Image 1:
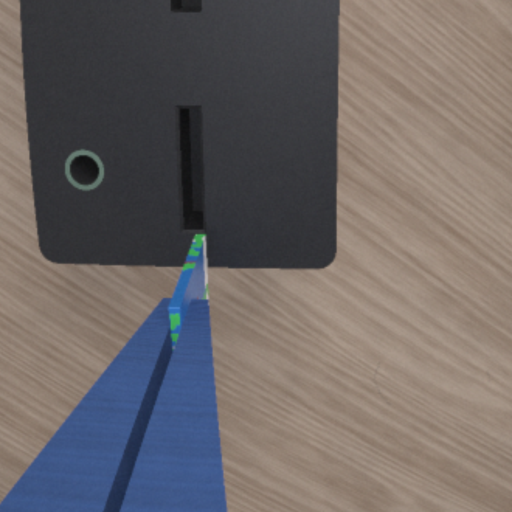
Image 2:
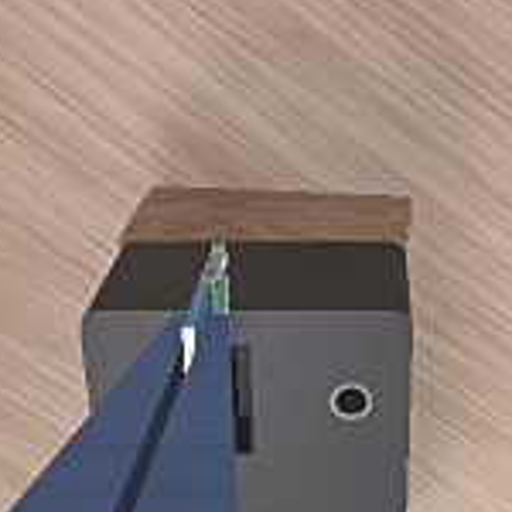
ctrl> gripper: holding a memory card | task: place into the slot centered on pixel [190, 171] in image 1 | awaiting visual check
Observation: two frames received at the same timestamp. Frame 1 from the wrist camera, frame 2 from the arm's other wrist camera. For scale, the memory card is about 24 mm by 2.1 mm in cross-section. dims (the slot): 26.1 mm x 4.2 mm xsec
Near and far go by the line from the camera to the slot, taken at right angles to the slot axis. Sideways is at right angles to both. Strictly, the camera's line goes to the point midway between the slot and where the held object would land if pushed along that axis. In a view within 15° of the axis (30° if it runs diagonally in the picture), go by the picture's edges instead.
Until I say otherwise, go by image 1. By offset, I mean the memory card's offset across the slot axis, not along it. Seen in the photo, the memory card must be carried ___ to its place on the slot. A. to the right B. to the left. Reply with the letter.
B

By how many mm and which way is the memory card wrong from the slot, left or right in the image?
12.3 mm right

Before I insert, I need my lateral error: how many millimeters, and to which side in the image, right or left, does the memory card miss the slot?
12.3 mm, right

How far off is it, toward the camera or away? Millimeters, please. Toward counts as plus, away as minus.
-21.8 mm

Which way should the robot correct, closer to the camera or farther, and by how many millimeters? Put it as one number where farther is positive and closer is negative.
-21.8 mm
